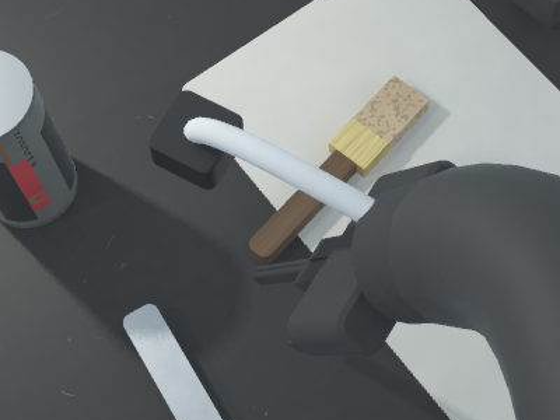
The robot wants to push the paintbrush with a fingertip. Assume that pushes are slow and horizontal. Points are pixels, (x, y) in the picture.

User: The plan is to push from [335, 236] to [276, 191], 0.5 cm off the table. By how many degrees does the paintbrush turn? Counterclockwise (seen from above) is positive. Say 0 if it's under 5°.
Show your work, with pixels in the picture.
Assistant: In the picture, it goes mostly left.
The center of mass is at [345, 161].
The push's line passes below the center of mass.
Pushing left, below the center of mass, turns it clockwise.
Answer: -22
